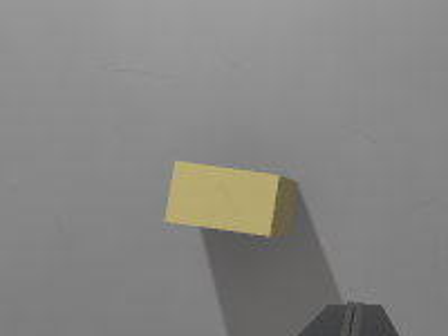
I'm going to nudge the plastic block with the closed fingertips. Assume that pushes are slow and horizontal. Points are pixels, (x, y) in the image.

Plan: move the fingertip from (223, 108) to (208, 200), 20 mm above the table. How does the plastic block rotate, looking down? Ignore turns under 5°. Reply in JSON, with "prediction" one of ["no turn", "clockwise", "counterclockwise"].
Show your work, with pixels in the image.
In the image, it goes mostly down.
The center of mass is at (235, 200).
The push's line passes left of the center of mass.
Pushing down, left of the center of mass, turns it counterclockwise.
Answer: {"prediction": "counterclockwise"}
